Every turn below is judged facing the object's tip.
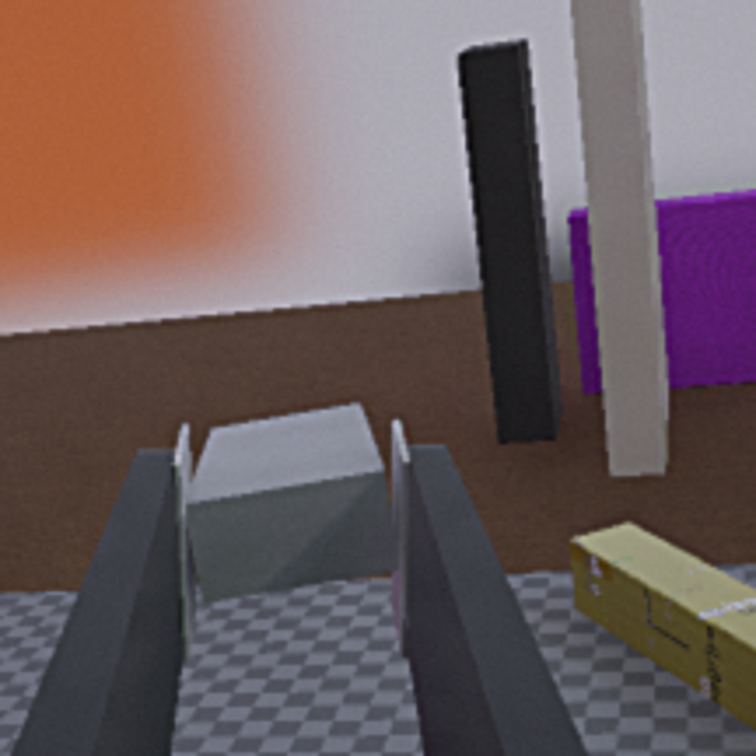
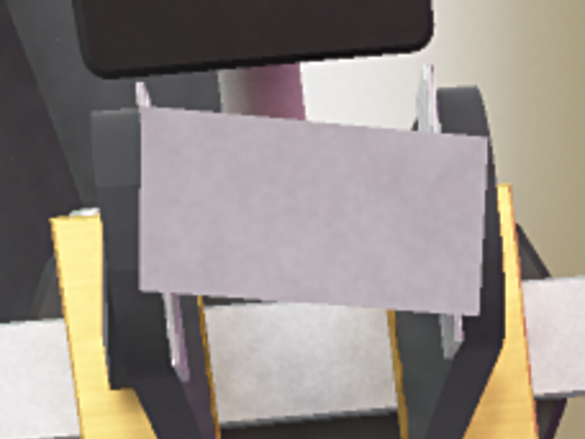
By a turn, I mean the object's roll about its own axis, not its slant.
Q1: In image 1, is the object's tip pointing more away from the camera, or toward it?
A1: away
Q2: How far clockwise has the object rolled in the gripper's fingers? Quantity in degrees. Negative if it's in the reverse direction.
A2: 9
